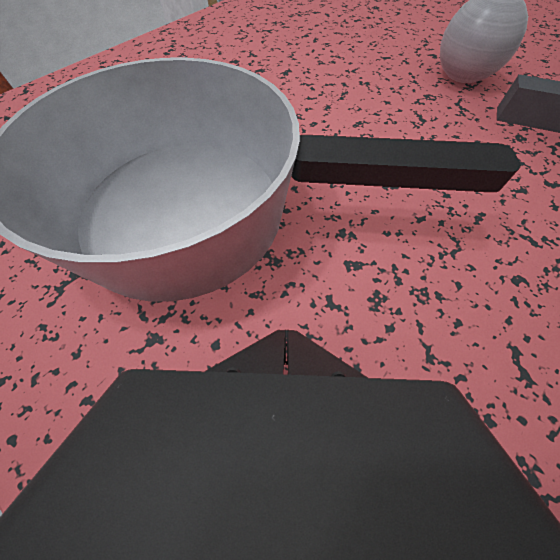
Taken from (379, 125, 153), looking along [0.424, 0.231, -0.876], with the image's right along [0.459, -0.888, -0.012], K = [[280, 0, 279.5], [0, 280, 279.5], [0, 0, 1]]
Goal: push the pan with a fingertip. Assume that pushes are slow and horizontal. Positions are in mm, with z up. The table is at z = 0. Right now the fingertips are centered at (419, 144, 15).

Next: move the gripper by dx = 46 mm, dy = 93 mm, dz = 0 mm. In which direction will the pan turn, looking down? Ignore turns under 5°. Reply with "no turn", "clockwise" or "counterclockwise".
no turn

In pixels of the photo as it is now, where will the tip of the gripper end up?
(191, 209)

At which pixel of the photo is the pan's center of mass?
(180, 188)
